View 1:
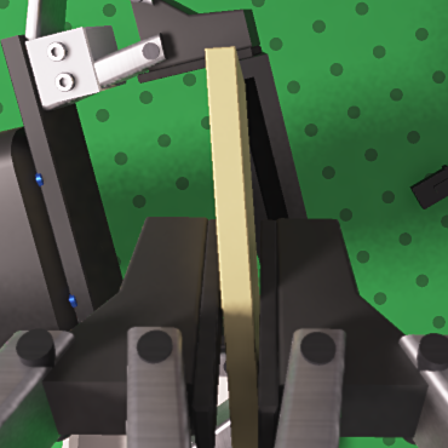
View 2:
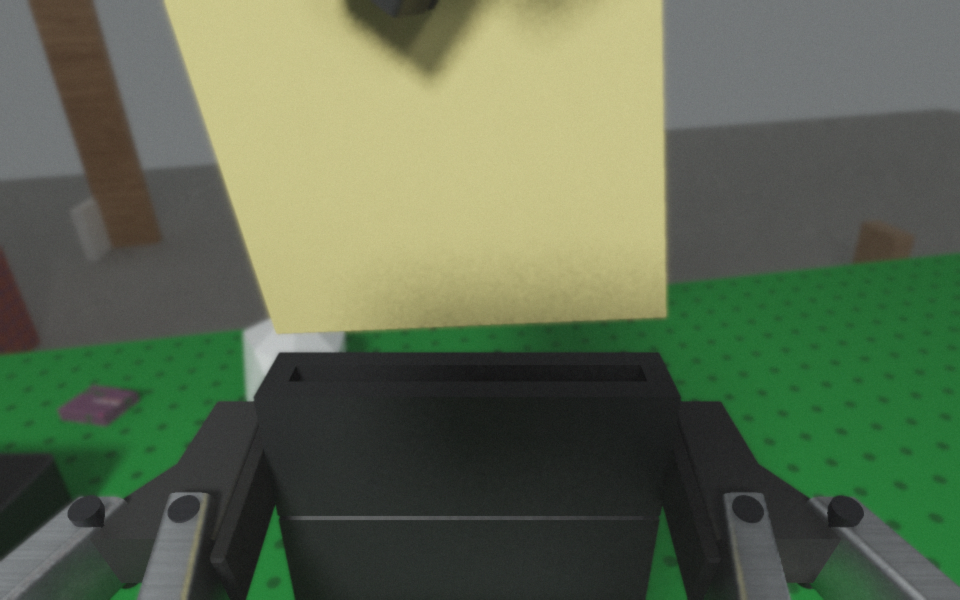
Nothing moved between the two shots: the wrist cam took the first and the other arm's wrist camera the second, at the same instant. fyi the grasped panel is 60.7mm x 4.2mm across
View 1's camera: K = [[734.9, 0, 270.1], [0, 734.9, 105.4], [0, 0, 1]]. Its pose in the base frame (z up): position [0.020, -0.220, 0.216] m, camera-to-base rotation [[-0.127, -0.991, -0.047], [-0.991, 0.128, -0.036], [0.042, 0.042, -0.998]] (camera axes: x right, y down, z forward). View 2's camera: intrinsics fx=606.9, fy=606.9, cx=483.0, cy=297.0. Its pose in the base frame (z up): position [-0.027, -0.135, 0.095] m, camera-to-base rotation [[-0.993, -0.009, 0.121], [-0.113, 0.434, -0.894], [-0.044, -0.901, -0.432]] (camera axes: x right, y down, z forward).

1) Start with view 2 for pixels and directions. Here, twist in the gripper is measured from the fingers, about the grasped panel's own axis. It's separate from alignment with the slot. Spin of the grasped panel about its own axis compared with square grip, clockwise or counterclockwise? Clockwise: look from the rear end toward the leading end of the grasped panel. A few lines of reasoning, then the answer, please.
Across its leading end, its midline runs from (282, 328) to (665, 311)
Square in the fingers, that would run from (289, 321) to (665, 319)
So it's rolled about 5° counterclockwise
Answer: Counterclockwise
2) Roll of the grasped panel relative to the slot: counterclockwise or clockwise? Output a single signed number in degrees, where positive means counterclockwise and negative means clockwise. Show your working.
Across its leading end, its midline runs from (282, 328) to (665, 311)
Matched to the slot, that would run from (269, 344) to (658, 295)
So it's rolled about 10° clockwise
Answer: -10
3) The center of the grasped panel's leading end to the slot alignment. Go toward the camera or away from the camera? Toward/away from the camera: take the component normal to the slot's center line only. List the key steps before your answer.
View 2: leading end at (460, 320), slot at (468, 373)
View 1: leading end at (244, 219), slot at (273, 201)
Let g be the gap along the axis, d the offset away from view 2's camera, and s the offset to the right in view 2
s ≈ -1.2 mm
In view 2 it looks 8.1 mm out along the axis: 0.83 g + 0.55 d = 8.1
In view 1 it looks -7.2 mm across the axis (right is positive): 1.0 d + 0.08 s = -7.2
Solving: g = 14.5 mm, d = -7.1 mm
Answer: Away
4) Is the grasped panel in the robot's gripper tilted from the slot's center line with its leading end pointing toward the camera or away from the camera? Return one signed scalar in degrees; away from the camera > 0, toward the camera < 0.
-1
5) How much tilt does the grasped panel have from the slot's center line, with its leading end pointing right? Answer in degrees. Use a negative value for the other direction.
8
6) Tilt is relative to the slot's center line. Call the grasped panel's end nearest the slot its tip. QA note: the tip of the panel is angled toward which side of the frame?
Right
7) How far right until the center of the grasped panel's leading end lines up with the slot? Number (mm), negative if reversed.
1.2
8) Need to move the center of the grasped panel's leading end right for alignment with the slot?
Yes
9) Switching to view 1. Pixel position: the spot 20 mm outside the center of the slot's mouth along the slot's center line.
(277, 221)
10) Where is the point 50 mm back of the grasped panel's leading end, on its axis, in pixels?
(238, 251)
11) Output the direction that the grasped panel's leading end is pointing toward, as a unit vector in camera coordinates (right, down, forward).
[-0.01, 0.05, 1.00]
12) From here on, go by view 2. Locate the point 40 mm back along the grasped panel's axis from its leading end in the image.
(409, 42)
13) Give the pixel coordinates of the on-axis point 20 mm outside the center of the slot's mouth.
(466, 268)
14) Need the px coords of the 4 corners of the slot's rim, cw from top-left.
(296, 365), (640, 365), (647, 381), (288, 381)
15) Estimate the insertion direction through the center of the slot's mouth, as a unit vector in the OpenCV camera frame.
[0.00, 0.90, 0.44]
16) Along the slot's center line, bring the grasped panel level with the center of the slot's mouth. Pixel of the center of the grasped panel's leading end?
(461, 397)
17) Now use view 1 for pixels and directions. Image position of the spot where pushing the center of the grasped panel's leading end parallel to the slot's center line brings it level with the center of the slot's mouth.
(244, 204)
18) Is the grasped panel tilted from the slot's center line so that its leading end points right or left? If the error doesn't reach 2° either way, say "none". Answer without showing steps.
none
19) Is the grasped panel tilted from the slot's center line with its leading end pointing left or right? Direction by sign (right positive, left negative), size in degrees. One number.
1
